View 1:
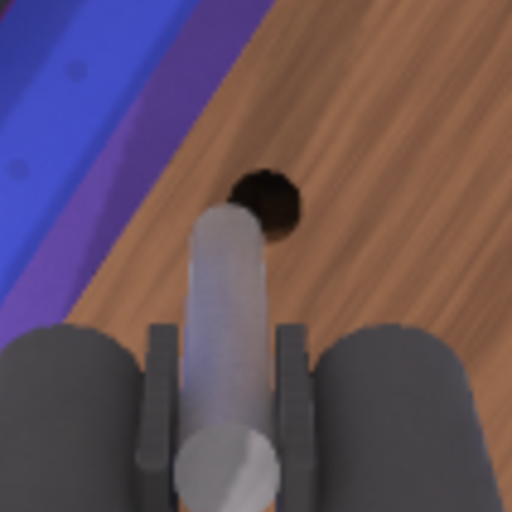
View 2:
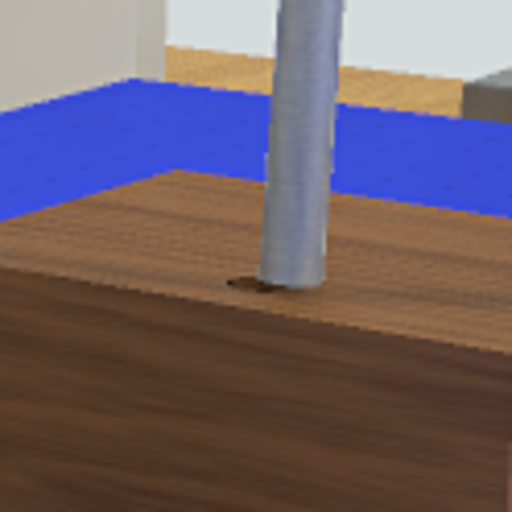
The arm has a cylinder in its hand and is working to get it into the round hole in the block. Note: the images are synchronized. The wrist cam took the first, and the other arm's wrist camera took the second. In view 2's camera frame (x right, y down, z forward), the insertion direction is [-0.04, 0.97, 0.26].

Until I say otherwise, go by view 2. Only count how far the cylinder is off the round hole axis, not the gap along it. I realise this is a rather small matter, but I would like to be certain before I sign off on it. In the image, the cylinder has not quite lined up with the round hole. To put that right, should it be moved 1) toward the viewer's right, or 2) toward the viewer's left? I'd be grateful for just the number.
2

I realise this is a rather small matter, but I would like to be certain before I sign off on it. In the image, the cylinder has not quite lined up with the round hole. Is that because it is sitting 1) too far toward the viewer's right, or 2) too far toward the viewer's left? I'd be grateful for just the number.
1

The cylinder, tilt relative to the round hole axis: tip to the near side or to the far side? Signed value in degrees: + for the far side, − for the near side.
-4

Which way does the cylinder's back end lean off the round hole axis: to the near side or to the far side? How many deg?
Far side, 4°

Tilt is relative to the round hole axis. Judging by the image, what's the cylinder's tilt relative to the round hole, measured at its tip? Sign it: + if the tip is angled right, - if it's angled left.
-2°

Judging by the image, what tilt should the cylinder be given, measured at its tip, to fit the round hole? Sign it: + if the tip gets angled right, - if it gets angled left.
2°

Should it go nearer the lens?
No
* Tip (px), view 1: (226, 238)
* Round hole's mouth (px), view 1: (264, 207)
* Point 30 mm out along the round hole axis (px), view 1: (246, 268)
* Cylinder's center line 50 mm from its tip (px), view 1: (226, 391)
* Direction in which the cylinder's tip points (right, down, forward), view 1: [0.00, -0.19, 0.98]
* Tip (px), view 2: (290, 280)
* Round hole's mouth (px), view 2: (260, 284)
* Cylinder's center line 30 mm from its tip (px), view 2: (310, 14)
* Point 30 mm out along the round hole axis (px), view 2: (269, 22)
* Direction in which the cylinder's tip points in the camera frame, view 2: [-0.08, 0.98, 0.18]
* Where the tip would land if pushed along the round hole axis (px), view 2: (290, 292)
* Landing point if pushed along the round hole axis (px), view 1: (227, 236)

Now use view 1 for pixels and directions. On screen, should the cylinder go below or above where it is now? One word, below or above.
above

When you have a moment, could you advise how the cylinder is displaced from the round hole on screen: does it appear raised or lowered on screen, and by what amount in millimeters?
Lowered, 3.1 mm
